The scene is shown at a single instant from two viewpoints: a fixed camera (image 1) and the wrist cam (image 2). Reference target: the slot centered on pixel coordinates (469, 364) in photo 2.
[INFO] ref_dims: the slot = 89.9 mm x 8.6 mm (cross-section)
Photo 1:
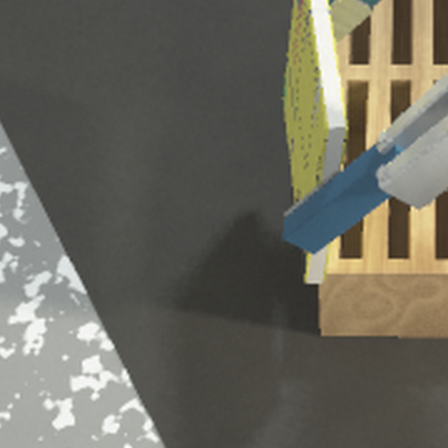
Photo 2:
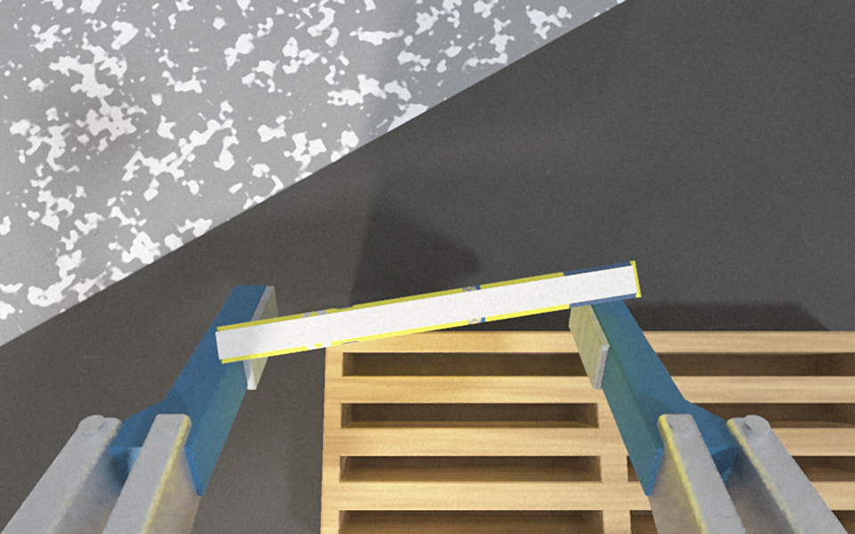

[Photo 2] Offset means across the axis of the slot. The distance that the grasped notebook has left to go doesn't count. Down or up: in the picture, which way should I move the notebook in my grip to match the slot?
down
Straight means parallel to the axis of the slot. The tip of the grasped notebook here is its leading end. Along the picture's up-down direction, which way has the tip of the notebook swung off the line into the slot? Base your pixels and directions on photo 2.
Upward
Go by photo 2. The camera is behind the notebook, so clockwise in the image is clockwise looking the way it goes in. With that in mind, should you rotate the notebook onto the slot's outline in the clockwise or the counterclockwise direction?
Rotate it in the clockwise direction.
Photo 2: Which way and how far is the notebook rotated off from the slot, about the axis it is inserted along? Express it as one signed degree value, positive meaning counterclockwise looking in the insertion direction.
+9.0°
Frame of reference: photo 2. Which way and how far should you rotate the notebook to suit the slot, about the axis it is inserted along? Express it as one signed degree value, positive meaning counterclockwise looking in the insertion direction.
-9.0°
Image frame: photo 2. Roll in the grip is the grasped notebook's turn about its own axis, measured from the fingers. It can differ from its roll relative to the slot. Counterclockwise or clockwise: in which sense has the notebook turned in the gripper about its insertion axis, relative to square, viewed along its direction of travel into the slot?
Counterclockwise
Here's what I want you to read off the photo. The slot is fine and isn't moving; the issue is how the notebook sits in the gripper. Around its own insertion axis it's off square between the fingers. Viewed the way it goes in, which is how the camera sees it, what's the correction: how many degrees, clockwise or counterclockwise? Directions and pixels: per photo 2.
9.0 degrees clockwise
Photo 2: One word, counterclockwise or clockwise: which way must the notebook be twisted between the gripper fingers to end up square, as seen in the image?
clockwise
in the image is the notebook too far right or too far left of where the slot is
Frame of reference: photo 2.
too far left
